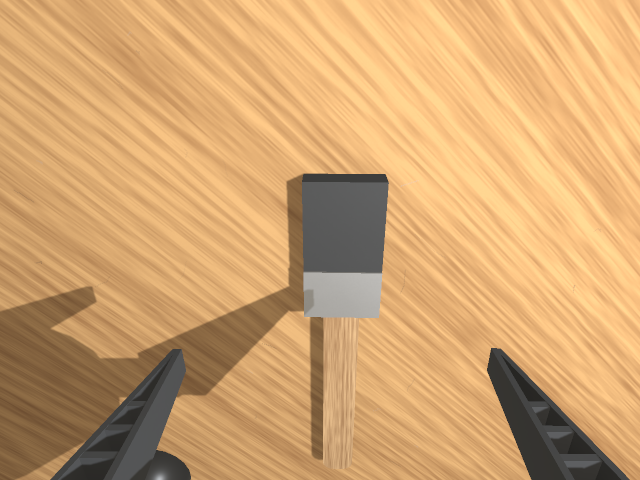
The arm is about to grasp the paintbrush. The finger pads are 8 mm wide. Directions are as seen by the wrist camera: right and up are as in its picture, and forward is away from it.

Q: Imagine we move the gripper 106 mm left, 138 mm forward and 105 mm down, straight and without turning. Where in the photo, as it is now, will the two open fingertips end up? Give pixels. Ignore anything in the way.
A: (81, 470) and (221, 470)

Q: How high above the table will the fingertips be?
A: 21 mm

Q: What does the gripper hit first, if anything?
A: Nothing

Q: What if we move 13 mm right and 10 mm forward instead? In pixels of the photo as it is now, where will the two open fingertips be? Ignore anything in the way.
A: (238, 350) and (520, 350)

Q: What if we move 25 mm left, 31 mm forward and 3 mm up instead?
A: (141, 326) and (382, 325)

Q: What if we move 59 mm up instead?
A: (183, 152) and (488, 146)

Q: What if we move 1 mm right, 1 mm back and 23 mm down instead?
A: (187, 440) and (495, 442)

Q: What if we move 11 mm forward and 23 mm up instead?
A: (195, 277) and (474, 275)
